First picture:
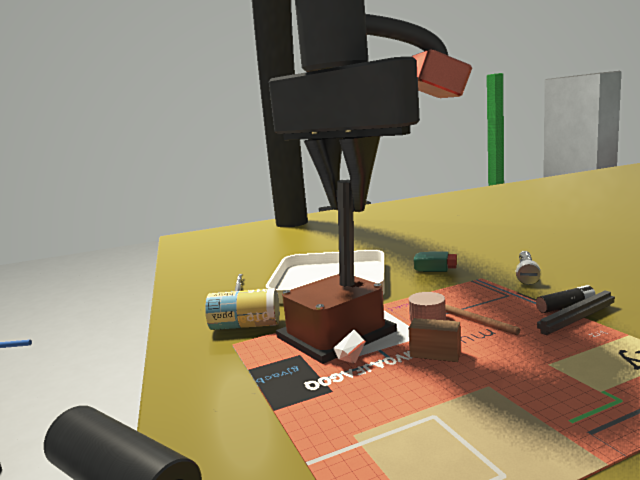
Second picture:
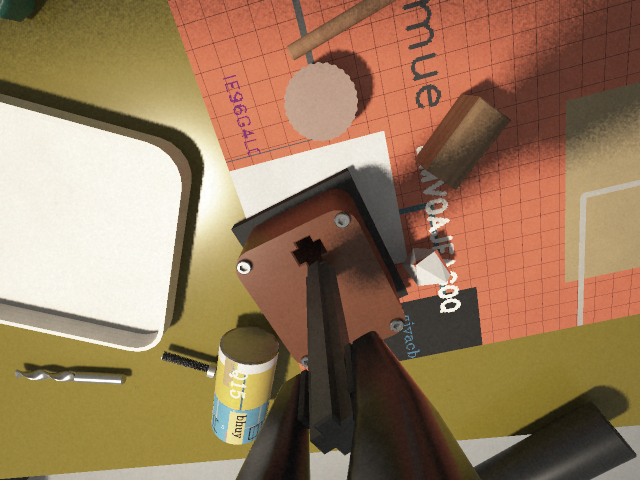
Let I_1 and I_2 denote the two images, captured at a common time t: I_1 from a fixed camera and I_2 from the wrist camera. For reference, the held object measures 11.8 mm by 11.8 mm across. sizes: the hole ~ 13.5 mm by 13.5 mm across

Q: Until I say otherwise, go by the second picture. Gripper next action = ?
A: Tilt the held object's back end 3° left and 4° farther from the camera, pivoting on its tip. Roll it 10° clockwise, as seen from its back end. Shift the held object 0.50 cm left and 0.85 cm closer to the camera. Then guide it straight in.
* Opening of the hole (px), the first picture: [356, 284]
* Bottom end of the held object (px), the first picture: [346, 284]
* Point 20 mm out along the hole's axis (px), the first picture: [354, 261]
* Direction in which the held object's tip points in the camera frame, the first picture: [0.03, 0.96, 0.29]
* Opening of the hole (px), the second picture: [309, 252]
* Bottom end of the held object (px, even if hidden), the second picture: [320, 273]
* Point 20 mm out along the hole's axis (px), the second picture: [308, 274]
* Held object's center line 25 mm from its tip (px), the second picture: [323, 301]
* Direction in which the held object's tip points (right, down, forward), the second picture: [-0.05, -0.35, 0.93]
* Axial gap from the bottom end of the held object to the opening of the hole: 0.25 cm
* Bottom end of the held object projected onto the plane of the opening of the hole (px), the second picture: [320, 270]
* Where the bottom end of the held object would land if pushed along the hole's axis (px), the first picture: [347, 287]
